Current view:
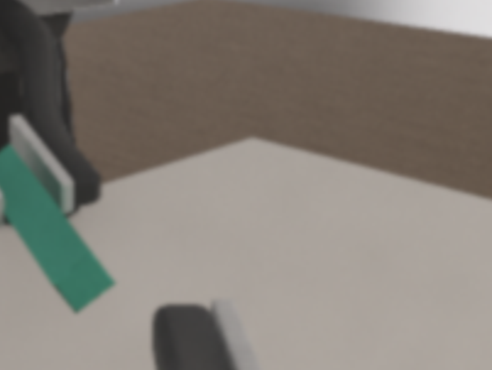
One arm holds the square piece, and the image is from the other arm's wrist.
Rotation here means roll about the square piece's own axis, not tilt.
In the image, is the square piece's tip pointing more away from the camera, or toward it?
toward
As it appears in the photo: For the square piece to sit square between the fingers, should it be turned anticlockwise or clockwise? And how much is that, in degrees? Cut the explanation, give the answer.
30.7° clockwise
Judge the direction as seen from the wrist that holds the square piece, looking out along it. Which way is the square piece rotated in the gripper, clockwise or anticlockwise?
clockwise
